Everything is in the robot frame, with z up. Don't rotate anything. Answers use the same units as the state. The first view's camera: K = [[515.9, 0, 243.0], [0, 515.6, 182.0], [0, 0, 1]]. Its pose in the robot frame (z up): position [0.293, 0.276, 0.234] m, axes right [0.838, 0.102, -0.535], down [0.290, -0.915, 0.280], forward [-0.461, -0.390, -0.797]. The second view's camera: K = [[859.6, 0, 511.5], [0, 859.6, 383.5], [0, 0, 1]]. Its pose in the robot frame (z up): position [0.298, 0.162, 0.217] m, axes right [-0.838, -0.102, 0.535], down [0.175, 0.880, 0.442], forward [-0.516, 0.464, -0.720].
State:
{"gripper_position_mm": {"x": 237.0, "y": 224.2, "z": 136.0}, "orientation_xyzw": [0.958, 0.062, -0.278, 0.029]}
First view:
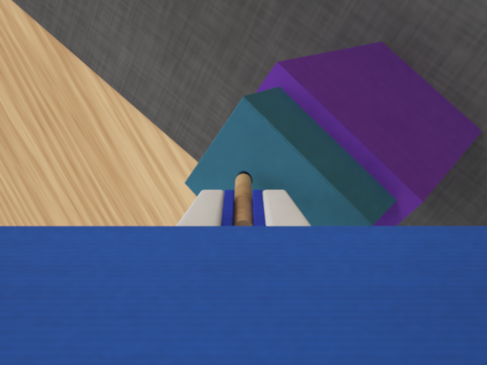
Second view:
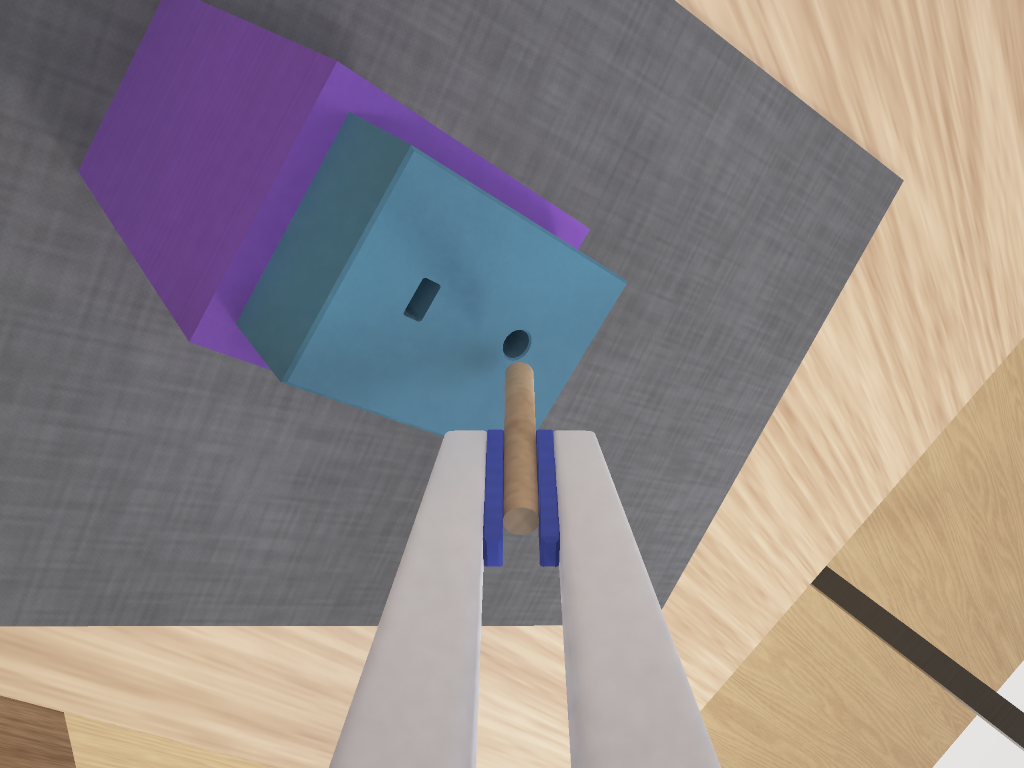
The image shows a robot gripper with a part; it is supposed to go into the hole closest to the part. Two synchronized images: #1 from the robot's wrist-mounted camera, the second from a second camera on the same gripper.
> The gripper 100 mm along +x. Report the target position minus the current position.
{"x": 100.0, "y": 0.0, "z": 0.0}
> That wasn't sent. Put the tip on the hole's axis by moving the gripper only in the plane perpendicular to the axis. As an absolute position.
{"x": 234.2, "y": 222.1, "z": 136.0}
